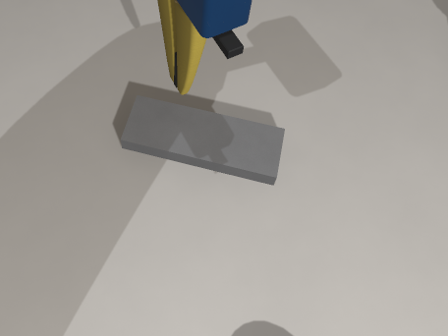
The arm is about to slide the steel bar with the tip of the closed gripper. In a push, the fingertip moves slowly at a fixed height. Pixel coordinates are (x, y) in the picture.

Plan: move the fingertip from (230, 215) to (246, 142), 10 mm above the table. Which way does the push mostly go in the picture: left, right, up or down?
up

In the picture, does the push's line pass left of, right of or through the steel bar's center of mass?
Right of it

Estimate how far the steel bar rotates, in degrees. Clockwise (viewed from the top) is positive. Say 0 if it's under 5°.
-27
